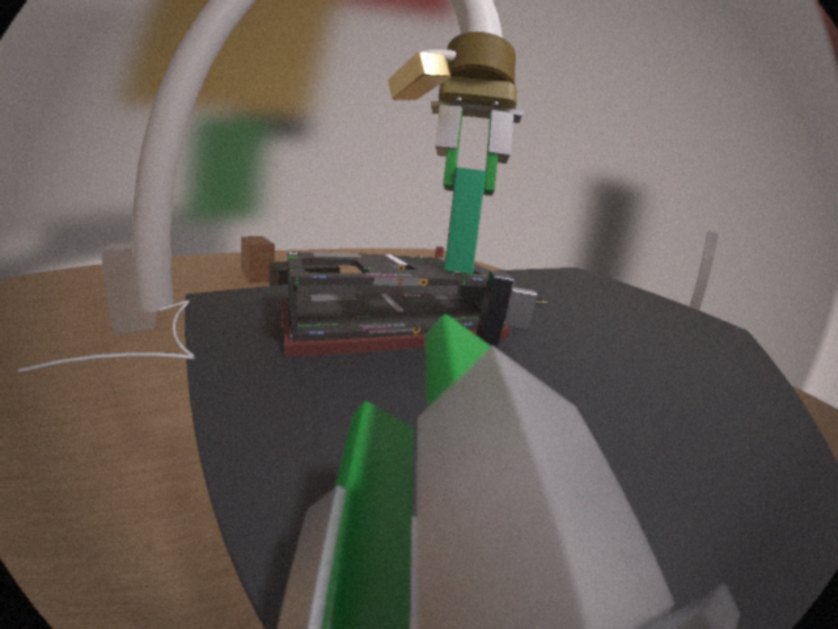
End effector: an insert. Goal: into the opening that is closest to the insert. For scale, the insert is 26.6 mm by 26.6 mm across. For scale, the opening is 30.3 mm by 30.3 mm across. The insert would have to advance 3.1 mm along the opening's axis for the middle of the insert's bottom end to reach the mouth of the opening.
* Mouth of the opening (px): (461, 269)
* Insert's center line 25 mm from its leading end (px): (462, 242)
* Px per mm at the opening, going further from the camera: 0.2
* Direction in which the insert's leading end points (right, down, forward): [-0.10, 0.95, 0.29]
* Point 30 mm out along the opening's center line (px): (466, 239)
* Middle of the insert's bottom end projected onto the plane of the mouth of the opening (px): (458, 272)

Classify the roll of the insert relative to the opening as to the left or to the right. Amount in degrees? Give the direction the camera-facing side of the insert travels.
35 degrees left

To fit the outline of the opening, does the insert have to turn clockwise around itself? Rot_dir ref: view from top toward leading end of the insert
No

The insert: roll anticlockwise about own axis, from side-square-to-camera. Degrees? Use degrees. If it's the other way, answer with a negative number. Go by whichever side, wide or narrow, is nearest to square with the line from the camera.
-1

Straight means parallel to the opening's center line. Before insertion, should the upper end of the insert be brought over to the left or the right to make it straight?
right

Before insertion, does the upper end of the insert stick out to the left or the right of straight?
left

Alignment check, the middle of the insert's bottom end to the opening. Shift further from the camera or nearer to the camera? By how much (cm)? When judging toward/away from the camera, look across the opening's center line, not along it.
Can't tell exactly from this view: probably between 0.00 cm and 2.90 cm further. I'd look again from closer, or from another side.
